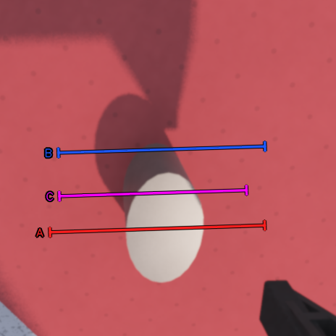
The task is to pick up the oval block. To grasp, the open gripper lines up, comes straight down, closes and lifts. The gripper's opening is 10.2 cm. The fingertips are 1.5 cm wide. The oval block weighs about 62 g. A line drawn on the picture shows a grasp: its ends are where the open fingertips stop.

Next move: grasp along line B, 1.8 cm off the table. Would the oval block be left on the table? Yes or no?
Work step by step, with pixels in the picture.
Open fingertips: (58, 152) and (264, 146)
Way in: clear.
The fingers overlap it by 2.6 cm from their tips.
They meet a corner or a slope.
That's too steep for friction to hold.
Answer: Yes
